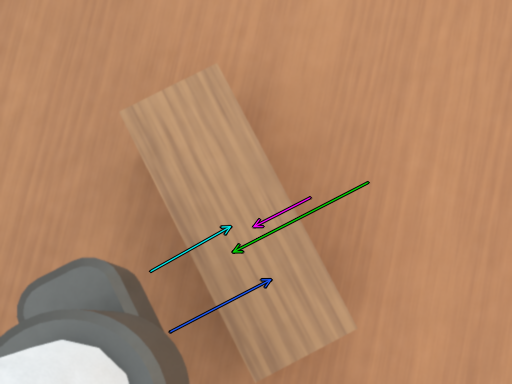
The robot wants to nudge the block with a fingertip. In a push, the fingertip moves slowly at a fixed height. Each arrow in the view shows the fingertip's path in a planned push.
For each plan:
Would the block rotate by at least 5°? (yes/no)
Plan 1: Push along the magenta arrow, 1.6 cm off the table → no
